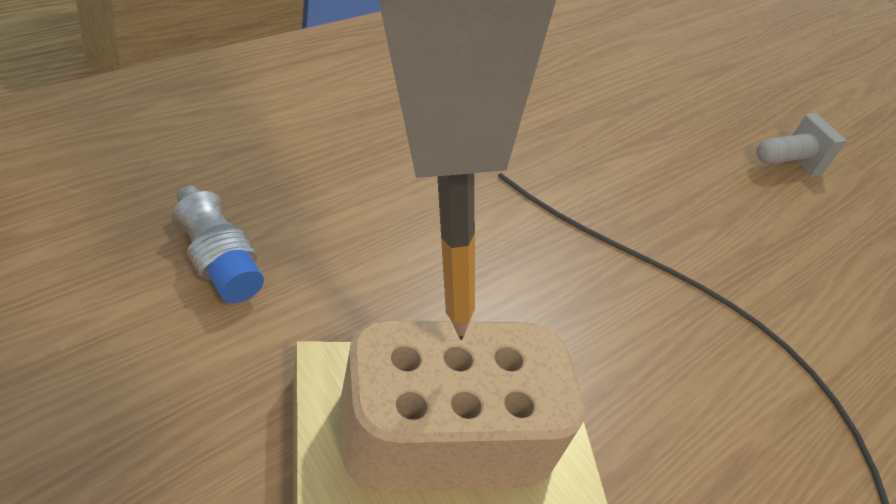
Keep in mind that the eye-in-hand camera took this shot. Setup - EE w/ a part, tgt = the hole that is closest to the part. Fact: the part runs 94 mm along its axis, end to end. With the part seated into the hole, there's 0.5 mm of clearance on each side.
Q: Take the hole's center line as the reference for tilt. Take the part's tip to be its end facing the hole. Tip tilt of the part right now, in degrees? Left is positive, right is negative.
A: -10°
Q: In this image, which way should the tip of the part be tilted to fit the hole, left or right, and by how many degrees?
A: Left, 10 degrees
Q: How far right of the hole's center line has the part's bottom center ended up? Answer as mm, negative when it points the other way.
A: -1.2
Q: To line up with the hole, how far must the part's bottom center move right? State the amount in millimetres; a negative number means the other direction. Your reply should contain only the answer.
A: 1.2
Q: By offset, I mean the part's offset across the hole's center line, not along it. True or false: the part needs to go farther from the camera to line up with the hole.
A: True
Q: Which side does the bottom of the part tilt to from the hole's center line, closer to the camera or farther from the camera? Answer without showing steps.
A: farther
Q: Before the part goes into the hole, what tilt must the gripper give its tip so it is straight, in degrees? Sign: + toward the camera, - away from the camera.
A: +11°
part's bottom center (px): (461, 339)
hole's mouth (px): (458, 357)
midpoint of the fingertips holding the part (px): (457, 142)
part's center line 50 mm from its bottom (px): (457, 228)
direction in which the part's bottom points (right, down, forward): [0.03, 0.58, 0.81]
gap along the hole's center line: 11.4 mm
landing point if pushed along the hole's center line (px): (452, 362)
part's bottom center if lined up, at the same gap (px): (467, 334)
